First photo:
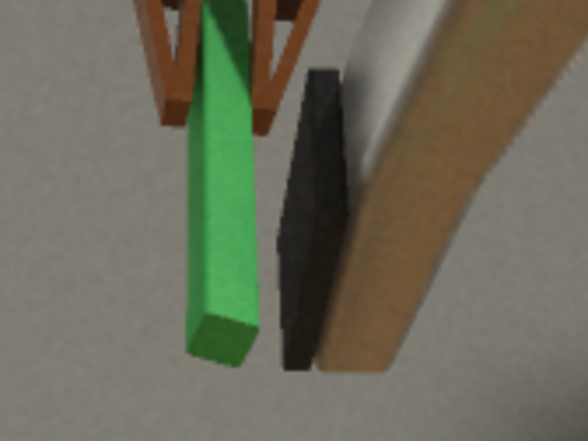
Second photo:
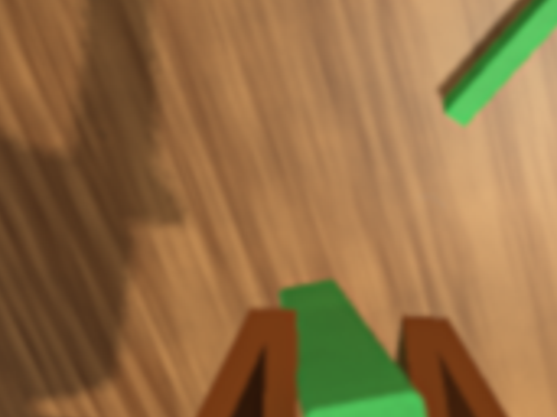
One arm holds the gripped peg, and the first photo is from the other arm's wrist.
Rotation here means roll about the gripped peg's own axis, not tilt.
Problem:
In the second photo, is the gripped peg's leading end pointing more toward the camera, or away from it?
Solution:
Away
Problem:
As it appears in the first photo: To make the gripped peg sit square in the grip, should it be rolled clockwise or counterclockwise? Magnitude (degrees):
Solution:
14 degrees counterclockwise
